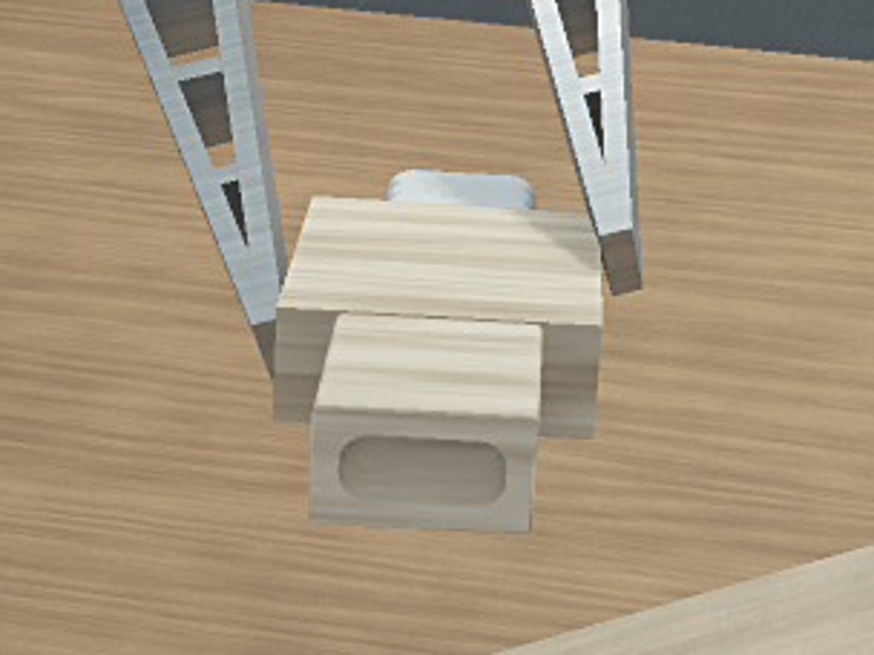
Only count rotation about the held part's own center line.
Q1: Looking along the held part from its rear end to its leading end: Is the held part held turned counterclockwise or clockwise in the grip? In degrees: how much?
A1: 16 degrees counterclockwise
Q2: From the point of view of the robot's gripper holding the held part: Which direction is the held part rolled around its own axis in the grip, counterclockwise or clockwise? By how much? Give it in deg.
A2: 16 degrees counterclockwise
